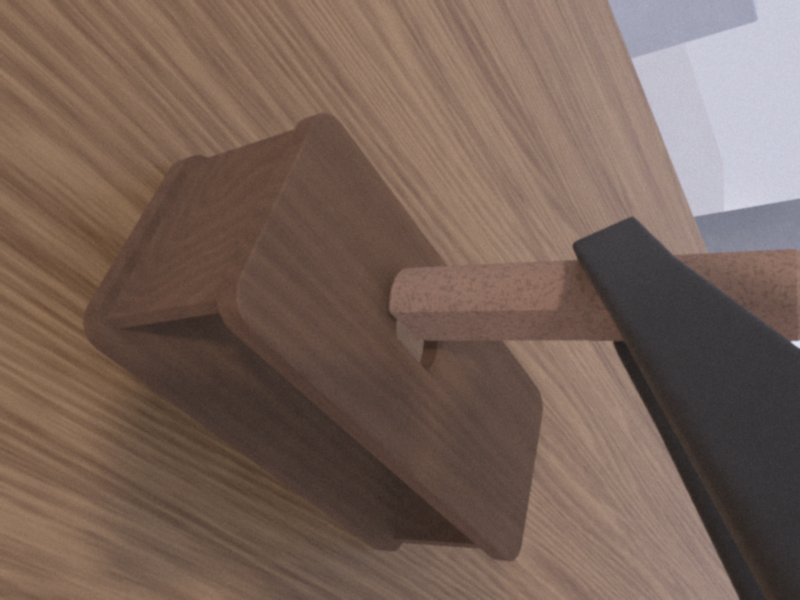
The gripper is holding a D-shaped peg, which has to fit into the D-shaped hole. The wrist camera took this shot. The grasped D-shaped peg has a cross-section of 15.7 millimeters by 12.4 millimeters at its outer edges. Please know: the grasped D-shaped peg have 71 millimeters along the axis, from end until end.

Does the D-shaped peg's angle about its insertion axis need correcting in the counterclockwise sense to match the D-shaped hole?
No.

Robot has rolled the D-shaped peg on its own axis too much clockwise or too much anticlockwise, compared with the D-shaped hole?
anticlockwise

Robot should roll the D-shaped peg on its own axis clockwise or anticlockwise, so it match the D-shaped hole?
clockwise

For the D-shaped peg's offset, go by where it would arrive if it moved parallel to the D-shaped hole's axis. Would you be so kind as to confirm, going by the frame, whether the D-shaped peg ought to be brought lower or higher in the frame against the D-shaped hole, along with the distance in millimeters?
Lower, 6.1 mm

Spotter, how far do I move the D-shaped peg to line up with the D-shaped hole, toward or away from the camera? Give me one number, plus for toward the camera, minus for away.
-6.5 mm

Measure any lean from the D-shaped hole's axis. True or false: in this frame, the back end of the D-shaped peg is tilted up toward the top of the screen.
False

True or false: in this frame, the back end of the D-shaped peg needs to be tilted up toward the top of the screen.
True

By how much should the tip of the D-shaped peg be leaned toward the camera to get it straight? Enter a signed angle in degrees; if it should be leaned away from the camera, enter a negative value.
-5°

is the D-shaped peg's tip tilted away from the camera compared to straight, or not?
no
